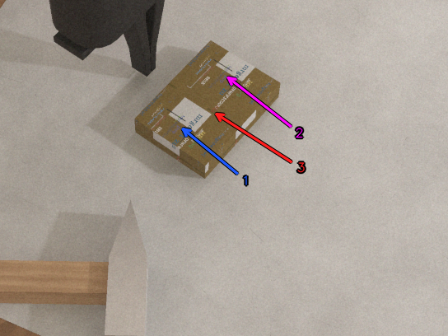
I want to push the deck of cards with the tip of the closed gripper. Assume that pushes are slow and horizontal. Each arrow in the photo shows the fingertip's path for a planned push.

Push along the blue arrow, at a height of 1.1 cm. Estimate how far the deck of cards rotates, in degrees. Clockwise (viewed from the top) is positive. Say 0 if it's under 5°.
31
